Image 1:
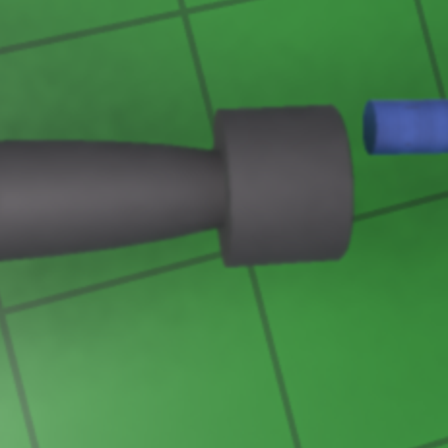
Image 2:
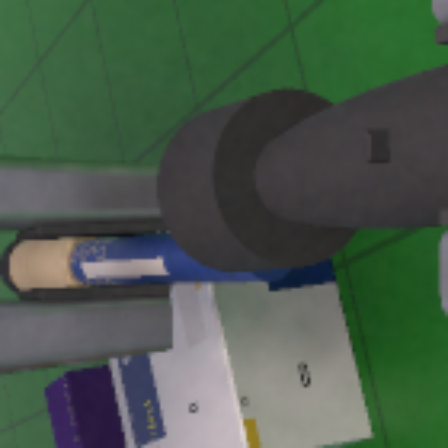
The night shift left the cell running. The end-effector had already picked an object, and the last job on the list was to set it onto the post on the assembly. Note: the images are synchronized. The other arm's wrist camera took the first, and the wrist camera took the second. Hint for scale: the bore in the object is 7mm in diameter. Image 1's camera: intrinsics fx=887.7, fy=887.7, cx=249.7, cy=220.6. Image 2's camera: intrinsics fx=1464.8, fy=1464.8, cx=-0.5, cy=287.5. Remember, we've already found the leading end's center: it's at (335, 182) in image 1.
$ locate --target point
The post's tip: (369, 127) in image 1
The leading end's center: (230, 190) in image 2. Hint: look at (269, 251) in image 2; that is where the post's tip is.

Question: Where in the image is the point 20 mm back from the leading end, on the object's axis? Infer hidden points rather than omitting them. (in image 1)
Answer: (154, 192)
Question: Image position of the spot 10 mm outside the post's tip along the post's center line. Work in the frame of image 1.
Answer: (287, 129)
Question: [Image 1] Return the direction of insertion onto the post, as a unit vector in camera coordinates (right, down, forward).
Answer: [0.99, -0.03, 0.13]
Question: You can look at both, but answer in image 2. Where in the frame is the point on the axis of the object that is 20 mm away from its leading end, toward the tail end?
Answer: (333, 169)
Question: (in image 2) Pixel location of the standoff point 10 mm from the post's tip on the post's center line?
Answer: (317, 249)
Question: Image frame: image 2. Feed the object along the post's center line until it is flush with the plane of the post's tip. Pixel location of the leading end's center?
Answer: (203, 194)
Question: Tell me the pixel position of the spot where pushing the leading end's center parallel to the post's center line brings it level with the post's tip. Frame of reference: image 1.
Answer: (389, 181)
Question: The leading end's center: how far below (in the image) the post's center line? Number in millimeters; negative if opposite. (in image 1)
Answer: +6
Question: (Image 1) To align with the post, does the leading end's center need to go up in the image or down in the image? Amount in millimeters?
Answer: 6 mm up
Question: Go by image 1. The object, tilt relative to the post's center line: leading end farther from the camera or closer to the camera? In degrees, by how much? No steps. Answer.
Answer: 0°
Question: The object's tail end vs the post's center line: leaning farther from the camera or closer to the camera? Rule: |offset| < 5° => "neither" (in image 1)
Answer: neither
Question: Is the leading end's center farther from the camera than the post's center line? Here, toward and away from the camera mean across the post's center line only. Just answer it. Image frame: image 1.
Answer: No
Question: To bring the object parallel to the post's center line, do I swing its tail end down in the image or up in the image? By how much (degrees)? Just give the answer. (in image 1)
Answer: 1° up
